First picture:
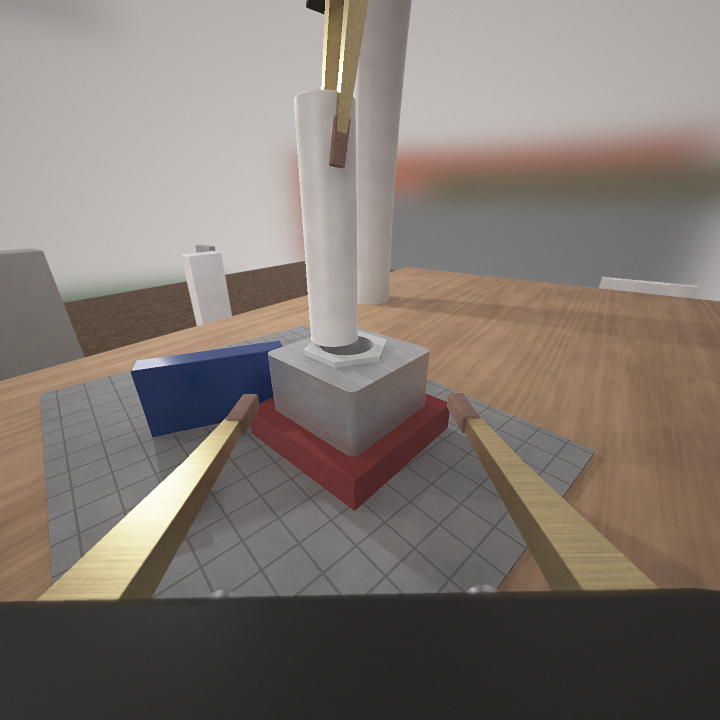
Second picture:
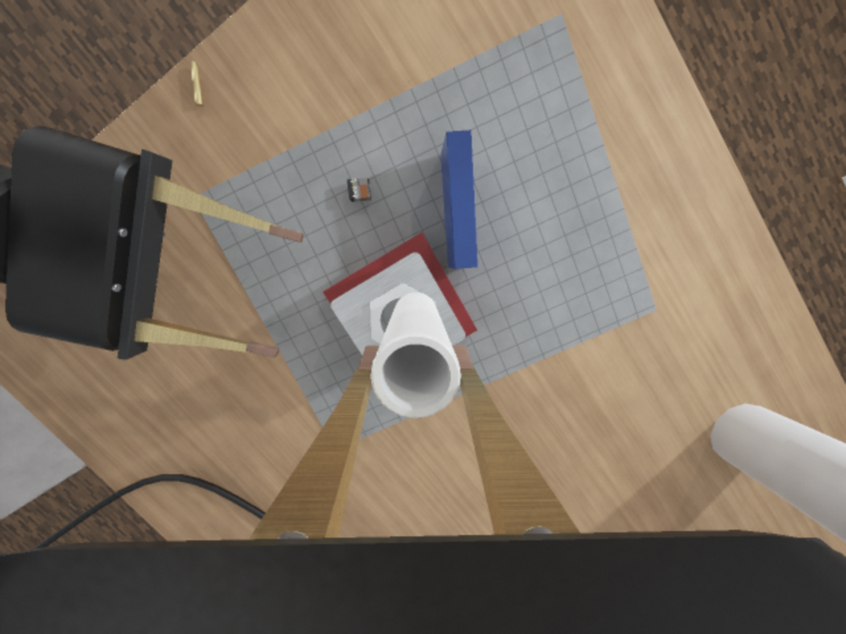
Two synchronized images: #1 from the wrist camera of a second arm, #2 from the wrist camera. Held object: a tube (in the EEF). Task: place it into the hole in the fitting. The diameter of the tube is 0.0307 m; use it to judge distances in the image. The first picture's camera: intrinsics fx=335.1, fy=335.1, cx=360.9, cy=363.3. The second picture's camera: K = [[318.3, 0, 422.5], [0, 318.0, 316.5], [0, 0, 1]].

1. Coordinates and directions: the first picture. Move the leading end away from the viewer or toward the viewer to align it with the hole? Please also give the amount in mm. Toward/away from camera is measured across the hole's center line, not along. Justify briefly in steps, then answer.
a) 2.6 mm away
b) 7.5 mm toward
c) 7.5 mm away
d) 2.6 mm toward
Leading end at (334, 337), hole at (346, 344)
Gap along the axis ≈ 1.9 mm
Pushed straight in, it lands at (334, 340)
Its miss has a component of 4.3 px away from the viewer
Scale that way ≈ 0.57 px/mm
Offset = 4.3 / 0.57 = 7.5 mm
So: b
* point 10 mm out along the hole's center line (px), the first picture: (346, 329)
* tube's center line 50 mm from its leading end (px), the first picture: (331, 259)
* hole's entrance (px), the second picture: (403, 320)
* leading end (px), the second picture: (415, 313)
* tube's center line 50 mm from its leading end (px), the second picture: (415, 328)
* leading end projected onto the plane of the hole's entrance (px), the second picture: (415, 312)
